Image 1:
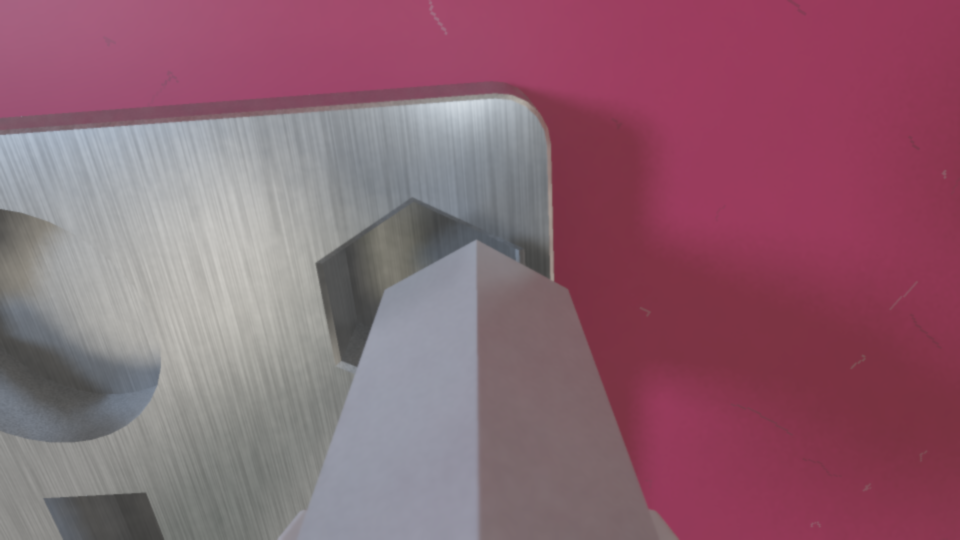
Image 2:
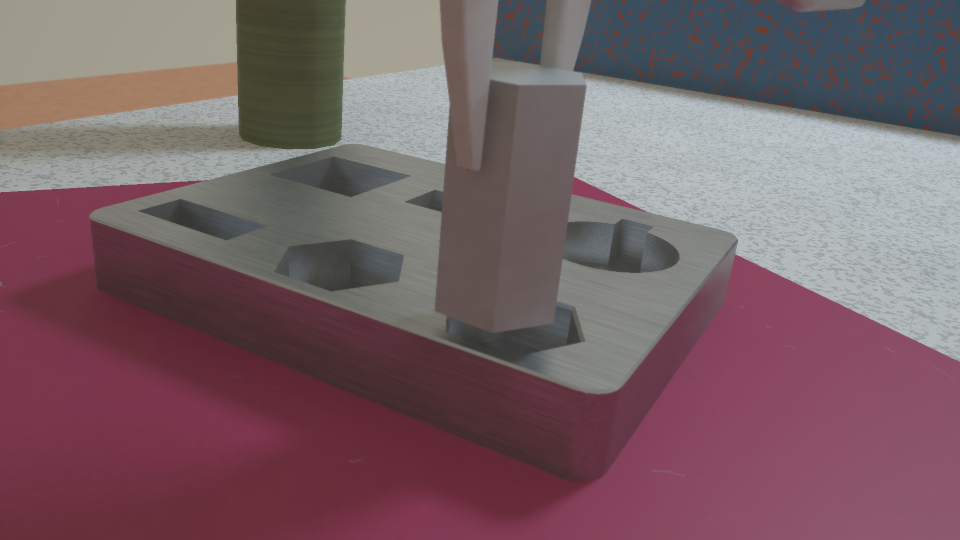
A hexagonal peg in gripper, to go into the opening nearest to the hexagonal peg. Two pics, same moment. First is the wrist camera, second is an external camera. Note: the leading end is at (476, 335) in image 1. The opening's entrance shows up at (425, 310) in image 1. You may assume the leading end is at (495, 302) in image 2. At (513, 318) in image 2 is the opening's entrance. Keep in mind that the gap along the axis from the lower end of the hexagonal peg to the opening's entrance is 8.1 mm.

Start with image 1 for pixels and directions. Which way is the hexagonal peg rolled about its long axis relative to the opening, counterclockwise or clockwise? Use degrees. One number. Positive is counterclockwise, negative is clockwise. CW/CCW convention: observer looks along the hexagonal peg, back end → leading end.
-4
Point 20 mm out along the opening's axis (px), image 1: (414, 366)
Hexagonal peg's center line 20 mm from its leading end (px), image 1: (477, 402)
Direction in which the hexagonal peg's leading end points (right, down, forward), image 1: [-0.01, -0.38, 0.92]
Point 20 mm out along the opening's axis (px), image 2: (521, 254)
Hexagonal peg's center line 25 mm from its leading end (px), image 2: (504, 217)
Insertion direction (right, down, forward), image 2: [-0.09, 0.92, 0.38]
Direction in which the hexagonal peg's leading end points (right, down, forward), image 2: [-0.09, 0.92, 0.39]
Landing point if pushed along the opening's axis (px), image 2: (492, 328)
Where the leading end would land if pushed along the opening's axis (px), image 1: (476, 315)
